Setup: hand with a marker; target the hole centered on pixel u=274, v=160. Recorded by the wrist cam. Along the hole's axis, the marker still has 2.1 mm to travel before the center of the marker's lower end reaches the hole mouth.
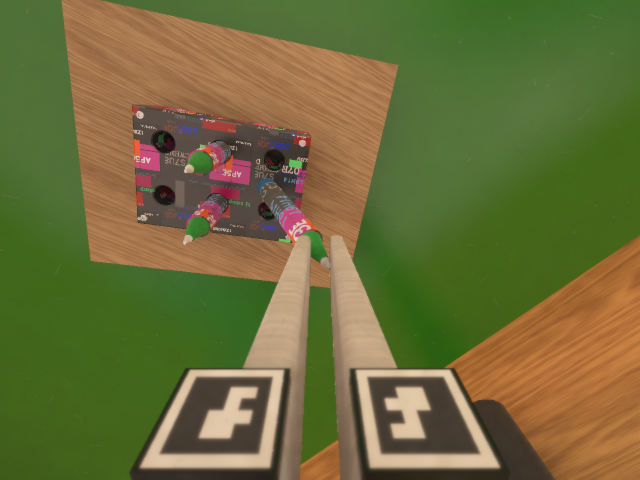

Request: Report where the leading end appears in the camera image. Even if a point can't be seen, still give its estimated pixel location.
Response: [266, 187]
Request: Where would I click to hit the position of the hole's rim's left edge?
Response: [263, 161]
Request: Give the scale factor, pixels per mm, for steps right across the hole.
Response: 1.4
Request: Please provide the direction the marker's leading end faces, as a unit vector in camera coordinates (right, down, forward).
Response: [-0.38, -0.45, 0.81]
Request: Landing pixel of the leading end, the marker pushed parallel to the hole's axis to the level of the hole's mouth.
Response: [266, 186]
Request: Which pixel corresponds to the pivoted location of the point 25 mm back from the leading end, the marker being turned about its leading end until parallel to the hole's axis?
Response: [263, 196]
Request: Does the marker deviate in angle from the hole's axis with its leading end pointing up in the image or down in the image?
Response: Up
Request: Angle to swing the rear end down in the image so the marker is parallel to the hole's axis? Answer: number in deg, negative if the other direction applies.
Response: -6
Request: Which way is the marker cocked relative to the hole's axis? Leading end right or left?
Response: Left
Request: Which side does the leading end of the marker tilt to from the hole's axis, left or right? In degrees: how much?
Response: 18° left
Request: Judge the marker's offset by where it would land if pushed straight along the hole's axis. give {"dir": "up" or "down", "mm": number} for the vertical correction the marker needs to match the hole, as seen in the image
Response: {"dir": "up", "mm": 17.9}
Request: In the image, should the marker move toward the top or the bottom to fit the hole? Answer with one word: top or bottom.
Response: top
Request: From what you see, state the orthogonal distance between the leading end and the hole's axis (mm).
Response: 19.0
